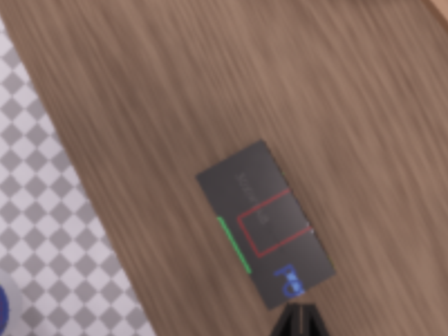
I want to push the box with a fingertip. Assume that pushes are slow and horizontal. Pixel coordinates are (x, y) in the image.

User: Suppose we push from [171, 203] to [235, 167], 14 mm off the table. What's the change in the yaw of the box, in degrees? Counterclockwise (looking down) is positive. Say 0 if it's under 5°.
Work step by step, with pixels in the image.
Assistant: In the image, it goes mostly right.
The center of mass is at [267, 221].
The push's line passes above the center of mass.
Pushing right, above the center of mass, turns it clockwise.
Answer: -26
